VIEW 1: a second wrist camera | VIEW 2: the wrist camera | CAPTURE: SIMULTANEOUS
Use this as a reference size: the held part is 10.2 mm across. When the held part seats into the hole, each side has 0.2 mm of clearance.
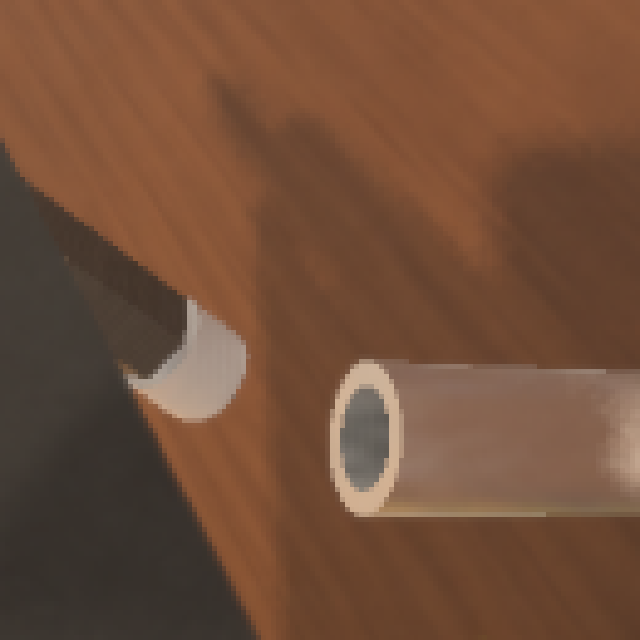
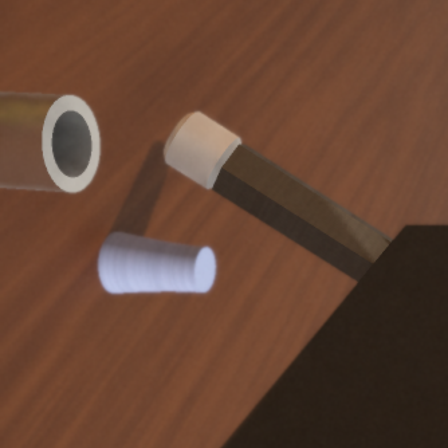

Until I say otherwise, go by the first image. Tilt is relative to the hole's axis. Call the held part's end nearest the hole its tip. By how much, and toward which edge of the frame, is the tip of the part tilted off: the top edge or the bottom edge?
24° toward the bottom edge

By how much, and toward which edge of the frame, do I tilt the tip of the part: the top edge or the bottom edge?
24° toward the top edge

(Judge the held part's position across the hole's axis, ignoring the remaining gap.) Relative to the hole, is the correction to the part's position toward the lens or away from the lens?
Toward the lens

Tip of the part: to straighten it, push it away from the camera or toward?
Toward

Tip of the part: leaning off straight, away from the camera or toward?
Away

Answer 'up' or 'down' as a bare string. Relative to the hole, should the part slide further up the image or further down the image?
down
